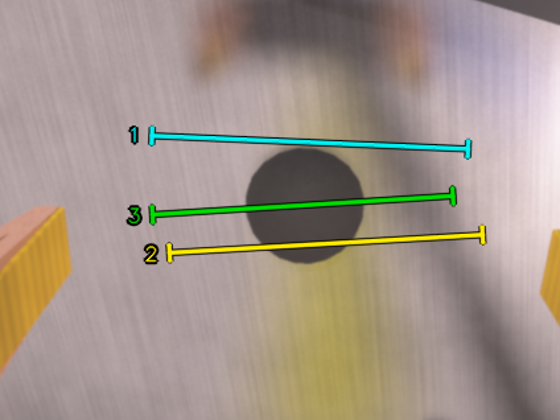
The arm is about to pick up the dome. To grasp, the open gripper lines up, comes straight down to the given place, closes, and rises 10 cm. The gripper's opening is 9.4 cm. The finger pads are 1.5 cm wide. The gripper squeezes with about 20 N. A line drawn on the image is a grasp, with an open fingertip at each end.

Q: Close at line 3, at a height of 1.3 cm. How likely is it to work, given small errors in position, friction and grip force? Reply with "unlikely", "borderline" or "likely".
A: unlikely
